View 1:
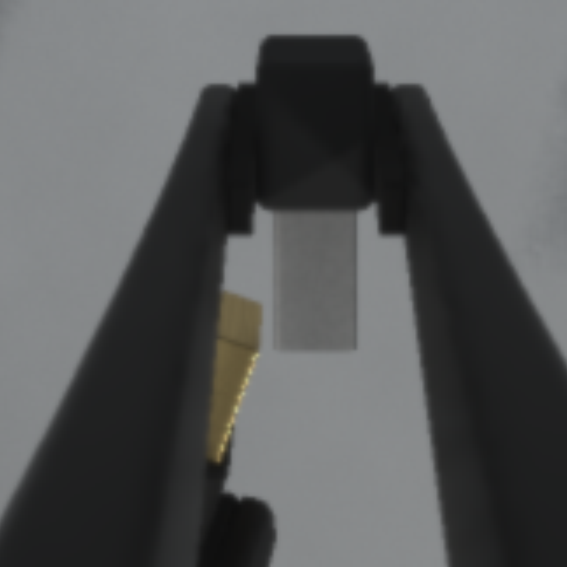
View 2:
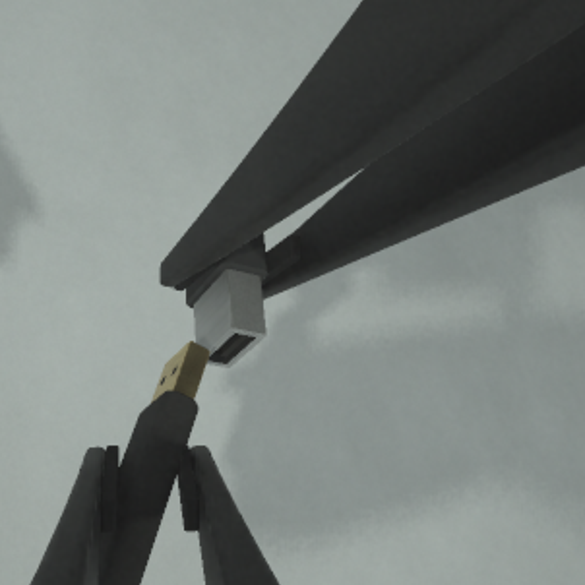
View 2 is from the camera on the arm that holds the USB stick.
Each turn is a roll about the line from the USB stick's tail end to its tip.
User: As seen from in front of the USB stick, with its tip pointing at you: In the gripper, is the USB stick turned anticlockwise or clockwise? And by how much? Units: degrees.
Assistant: Anticlockwise, 23.8°
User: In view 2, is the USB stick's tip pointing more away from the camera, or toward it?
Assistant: Away
